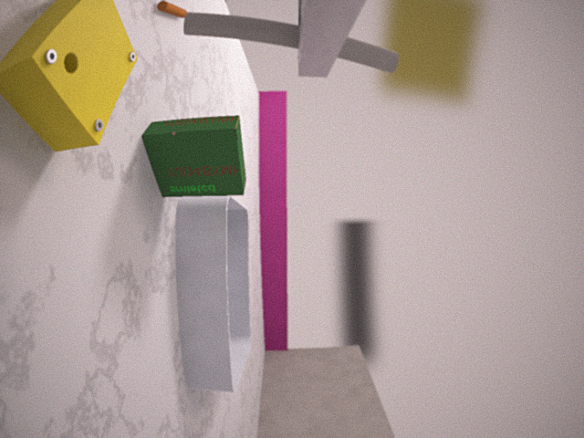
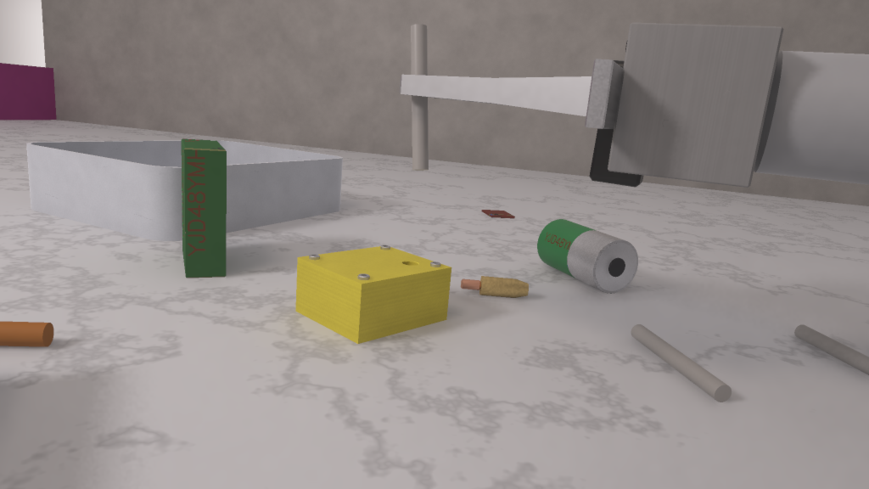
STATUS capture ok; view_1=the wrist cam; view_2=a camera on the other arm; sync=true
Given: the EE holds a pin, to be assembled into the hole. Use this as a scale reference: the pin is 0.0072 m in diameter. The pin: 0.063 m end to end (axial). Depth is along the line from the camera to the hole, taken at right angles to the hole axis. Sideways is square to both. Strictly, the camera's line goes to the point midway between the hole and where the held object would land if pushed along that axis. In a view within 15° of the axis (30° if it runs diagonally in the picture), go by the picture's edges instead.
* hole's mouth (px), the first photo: (71, 63)
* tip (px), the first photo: (186, 23)
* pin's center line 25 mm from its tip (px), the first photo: (272, 32)
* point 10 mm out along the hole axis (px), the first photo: (92, 56)
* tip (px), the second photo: (420, 169)
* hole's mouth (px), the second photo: (410, 263)
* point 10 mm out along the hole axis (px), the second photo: (412, 242)
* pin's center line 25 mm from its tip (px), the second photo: (419, 113)
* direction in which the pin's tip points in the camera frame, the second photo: [0.01, 1.00, 0.06]
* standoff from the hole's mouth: 44.4 mm
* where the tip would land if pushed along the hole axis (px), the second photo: (412, 265)
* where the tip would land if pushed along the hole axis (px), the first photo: (69, 52)

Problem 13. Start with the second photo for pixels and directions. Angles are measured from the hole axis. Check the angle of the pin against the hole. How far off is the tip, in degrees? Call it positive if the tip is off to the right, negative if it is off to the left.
+5°

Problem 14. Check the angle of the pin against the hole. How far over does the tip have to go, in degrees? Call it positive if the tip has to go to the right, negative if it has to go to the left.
-5°

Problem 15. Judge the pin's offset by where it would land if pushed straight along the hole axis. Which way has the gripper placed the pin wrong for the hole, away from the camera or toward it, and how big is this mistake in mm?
Toward the camera, 3.7 mm.

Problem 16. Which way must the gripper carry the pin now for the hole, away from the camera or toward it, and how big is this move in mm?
Away from the camera, 3.7 mm.

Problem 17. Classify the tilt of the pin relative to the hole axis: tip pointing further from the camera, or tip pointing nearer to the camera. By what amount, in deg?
nearer, 10 deg
